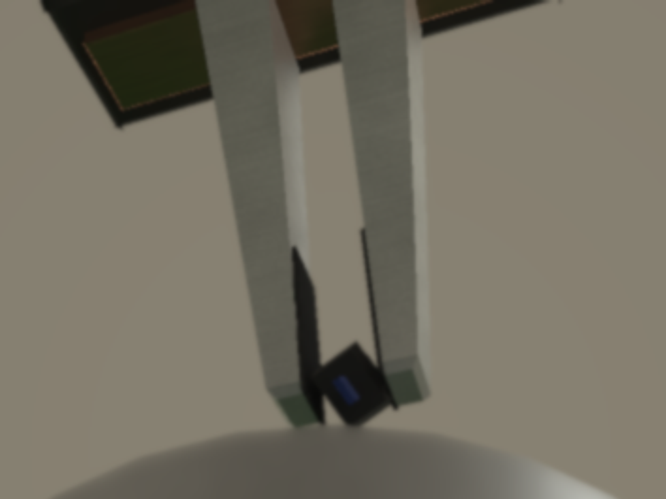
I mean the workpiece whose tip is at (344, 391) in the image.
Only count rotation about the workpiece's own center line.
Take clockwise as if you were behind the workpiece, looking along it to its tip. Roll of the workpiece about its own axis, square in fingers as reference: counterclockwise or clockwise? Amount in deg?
clockwise, 23°

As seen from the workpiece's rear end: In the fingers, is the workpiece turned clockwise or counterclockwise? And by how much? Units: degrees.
clockwise, 23°

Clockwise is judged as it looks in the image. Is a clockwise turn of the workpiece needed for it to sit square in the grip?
yes
